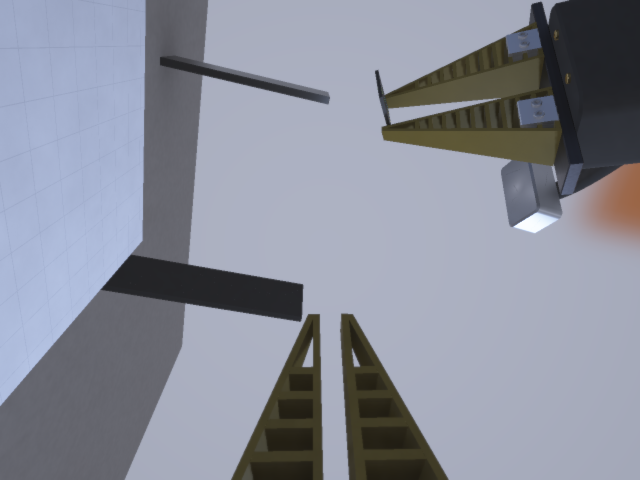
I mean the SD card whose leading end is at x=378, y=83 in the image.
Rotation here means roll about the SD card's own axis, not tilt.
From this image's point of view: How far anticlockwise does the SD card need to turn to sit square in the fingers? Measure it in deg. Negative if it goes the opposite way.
-9
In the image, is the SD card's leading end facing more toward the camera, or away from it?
toward
